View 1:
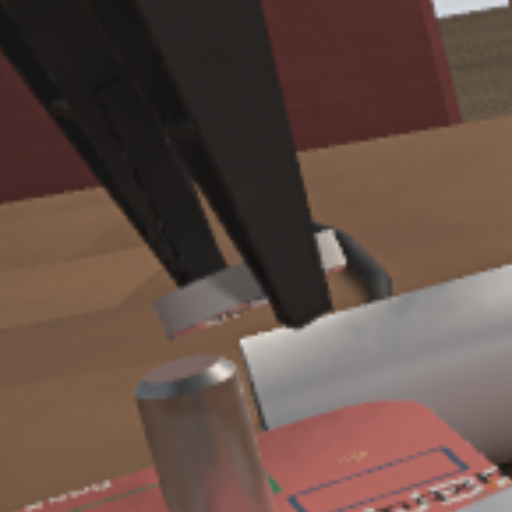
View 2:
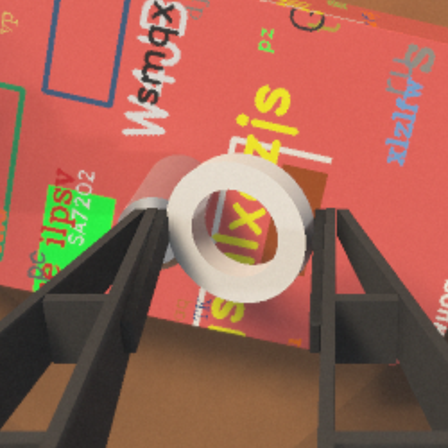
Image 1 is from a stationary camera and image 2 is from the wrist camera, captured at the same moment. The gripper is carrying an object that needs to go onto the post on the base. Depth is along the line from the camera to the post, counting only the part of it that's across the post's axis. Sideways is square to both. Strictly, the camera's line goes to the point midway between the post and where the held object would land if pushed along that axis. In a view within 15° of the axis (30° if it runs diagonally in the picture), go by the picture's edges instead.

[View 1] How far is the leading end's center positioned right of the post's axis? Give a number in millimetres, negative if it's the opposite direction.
10
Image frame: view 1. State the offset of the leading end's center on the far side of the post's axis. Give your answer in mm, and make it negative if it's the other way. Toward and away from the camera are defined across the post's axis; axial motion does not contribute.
-12
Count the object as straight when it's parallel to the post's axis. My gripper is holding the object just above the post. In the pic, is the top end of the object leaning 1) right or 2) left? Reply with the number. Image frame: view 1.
2
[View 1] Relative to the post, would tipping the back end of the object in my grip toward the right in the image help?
Yes
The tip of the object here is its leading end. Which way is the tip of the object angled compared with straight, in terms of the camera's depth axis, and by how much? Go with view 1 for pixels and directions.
Toward the camera, 15.7°
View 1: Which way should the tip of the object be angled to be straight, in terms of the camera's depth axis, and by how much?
Away from the camera, 15.7°
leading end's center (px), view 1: (258, 303)
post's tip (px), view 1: (181, 368)
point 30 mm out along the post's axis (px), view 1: (111, 119)
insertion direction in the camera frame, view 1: [0.20, 0.94, 0.28]
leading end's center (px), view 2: (246, 222)
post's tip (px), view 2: (153, 237)
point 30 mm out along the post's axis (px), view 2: (108, 321)
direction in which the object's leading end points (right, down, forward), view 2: [0.30, -0.31, 0.90]
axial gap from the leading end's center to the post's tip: 8 mm
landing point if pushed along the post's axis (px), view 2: (251, 205)
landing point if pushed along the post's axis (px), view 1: (277, 371)
